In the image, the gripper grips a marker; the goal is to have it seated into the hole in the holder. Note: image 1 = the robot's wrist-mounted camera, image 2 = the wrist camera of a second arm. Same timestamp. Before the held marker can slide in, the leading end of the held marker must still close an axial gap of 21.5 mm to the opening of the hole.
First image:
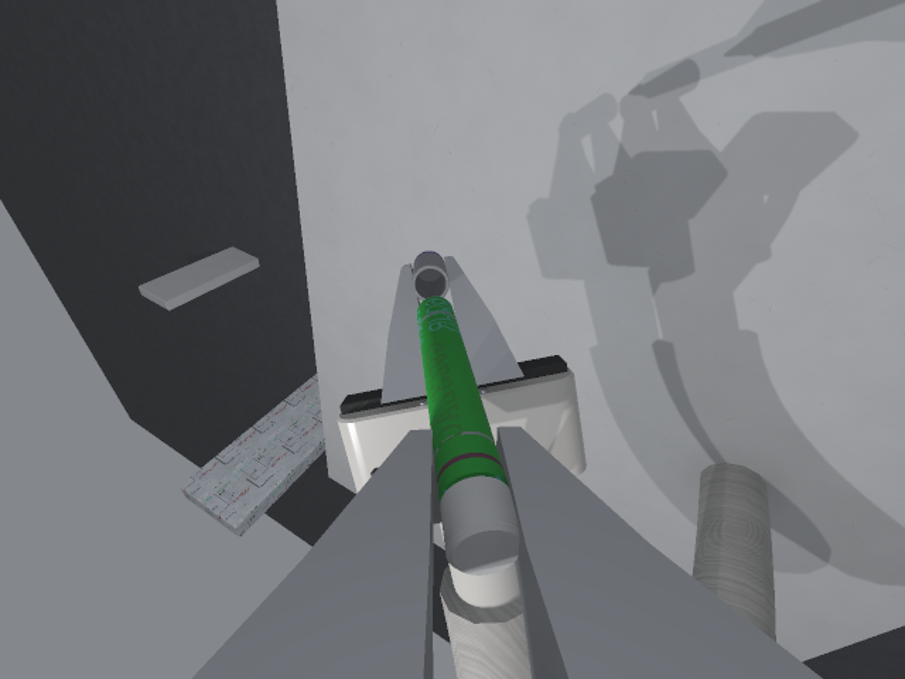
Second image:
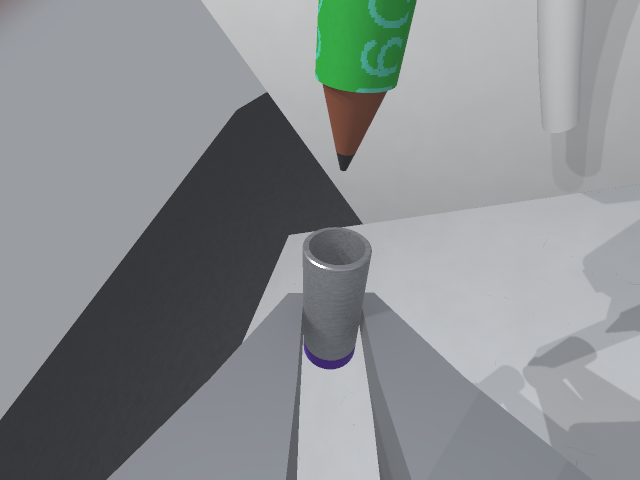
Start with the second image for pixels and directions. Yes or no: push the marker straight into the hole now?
No. Tilt the marker's back end 3° left and 8° away from the camera, pivoting on its leading end. Then guide it straight in.
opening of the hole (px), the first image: [430, 284]
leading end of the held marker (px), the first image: [431, 295]
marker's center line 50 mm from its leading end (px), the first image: [443, 354]
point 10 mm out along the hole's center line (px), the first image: [430, 289]
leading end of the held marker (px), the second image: [343, 169]
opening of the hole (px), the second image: [337, 246]
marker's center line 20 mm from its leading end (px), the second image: [357, 67]
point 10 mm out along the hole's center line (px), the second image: [339, 213]
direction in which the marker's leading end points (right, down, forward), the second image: [-0.06, 0.70, 0.71]
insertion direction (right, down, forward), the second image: [-0.03, 0.80, 0.60]
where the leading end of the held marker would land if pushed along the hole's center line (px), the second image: [337, 246]
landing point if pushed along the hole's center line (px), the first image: [430, 284]
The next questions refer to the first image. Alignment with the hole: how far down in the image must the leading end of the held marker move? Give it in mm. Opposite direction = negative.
0
